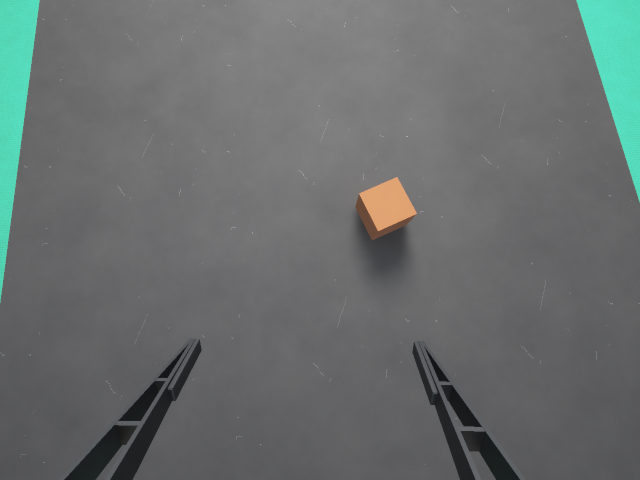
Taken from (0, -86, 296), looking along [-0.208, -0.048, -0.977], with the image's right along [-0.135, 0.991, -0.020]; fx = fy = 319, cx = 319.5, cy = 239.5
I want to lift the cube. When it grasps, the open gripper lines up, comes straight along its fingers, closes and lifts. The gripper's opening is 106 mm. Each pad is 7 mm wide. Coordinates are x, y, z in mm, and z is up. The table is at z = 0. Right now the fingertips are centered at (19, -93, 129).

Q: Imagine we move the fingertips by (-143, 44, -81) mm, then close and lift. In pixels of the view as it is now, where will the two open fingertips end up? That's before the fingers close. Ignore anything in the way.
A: (326, 164) and (453, 164)

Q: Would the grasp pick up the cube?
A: No.
